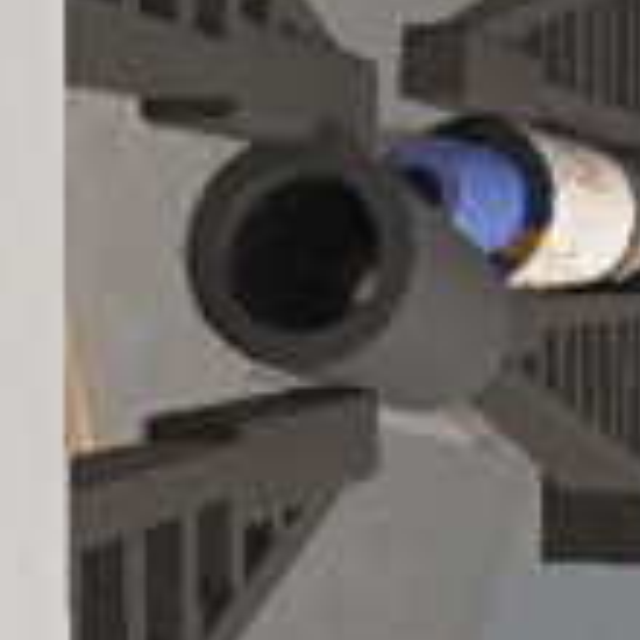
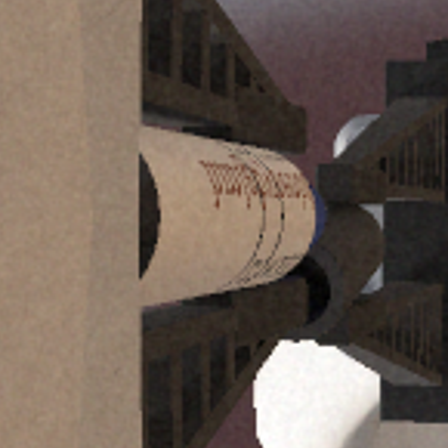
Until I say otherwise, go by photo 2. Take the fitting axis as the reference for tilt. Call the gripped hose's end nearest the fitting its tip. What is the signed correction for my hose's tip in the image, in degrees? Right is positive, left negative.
-3°

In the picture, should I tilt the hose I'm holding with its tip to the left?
Yes

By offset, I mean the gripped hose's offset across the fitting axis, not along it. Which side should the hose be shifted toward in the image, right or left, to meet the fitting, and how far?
Right, 2.0 mm

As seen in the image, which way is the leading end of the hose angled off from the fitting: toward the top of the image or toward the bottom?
bottom

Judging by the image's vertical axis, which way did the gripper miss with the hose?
Down

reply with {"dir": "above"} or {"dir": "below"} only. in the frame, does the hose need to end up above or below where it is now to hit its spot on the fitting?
{"dir": "above"}
